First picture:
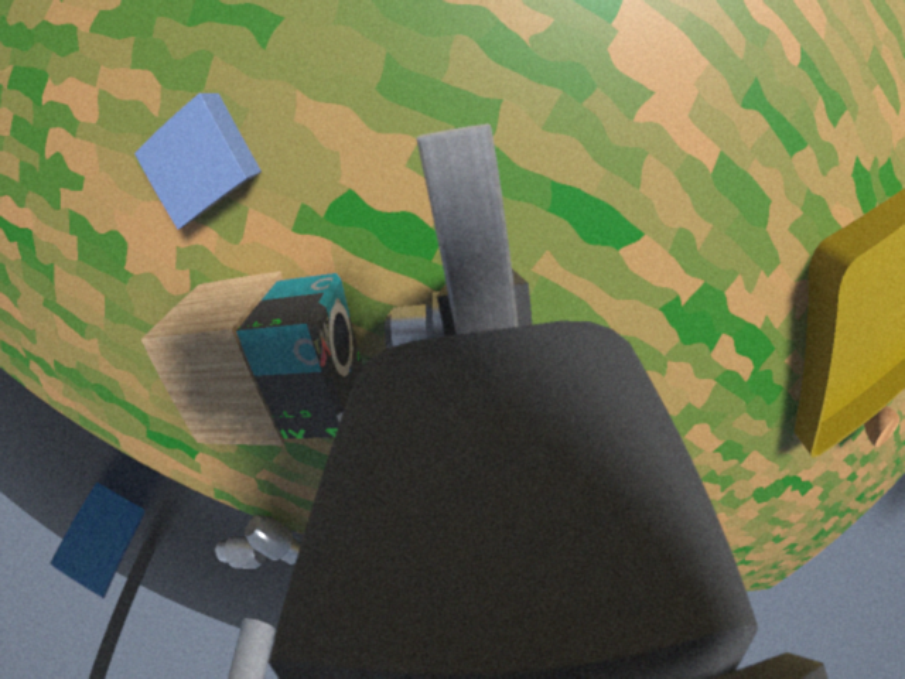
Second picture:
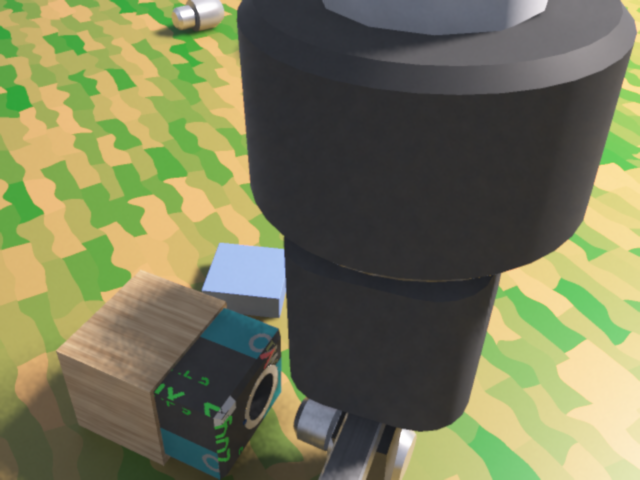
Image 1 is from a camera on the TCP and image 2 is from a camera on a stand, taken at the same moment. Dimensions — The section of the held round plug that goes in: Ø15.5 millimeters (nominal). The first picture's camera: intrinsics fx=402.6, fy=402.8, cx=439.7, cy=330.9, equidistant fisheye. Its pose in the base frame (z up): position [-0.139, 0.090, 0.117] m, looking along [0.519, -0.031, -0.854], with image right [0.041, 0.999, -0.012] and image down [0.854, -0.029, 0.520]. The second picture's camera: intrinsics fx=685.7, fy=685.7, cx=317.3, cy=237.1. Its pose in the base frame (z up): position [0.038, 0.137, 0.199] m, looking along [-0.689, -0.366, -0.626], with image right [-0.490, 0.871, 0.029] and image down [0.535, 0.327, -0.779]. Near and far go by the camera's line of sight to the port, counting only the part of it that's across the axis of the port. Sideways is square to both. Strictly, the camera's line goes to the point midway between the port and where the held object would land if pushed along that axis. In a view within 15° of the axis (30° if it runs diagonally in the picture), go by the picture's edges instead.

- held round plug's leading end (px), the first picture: (388, 335)
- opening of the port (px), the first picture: (341, 339)
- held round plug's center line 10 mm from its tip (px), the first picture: (423, 332)
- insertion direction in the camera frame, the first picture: [-0.99, 0.09, 0.07]
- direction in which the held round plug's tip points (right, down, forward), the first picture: [-0.99, 0.08, 0.07]
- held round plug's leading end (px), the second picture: (301, 413)
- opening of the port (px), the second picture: (261, 396)
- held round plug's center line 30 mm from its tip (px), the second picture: (389, 450)
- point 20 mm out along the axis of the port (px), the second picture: (317, 419)
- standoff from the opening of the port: 14.3 mm
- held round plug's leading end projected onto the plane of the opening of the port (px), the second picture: (261, 396)
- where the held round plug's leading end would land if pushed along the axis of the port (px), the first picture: (341, 339)
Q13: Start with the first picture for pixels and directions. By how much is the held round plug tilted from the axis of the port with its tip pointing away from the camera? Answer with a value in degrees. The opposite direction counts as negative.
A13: 0.0
